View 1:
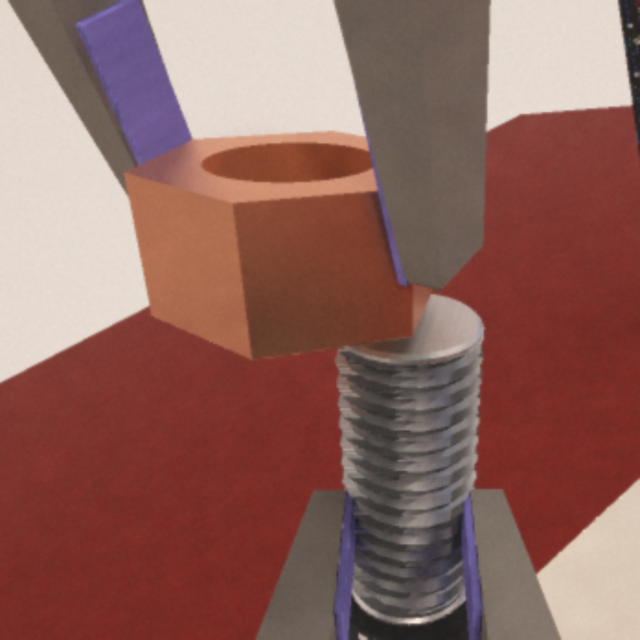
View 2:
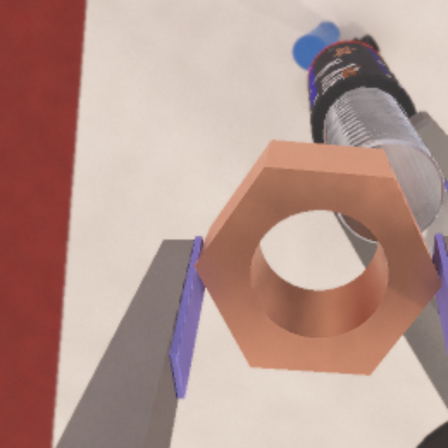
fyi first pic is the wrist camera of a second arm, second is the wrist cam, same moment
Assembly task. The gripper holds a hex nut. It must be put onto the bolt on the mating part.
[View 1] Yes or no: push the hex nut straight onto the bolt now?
No. Swing the hex nut's rear end 2.3° nearer to the camera, pivoting on its leading end. Move the hex nut 16 mm to the right and 3 mm nearer to the camera. Then slide it straight on.
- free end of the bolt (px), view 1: (408, 320)
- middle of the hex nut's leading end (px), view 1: (302, 298)
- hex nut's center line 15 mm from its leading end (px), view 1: (294, 199)
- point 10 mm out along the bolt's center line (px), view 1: (408, 258)
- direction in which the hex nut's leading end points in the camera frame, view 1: [-0.01, 0.85, 0.53]
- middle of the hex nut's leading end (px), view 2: (319, 235)
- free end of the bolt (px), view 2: (389, 194)
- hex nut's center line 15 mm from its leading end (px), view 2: (319, 263)
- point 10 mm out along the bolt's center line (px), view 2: (395, 211)
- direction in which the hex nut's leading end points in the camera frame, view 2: [-0.04, -0.27, 0.96]
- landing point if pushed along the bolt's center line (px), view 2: (318, 230)
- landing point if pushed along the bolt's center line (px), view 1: (304, 314)
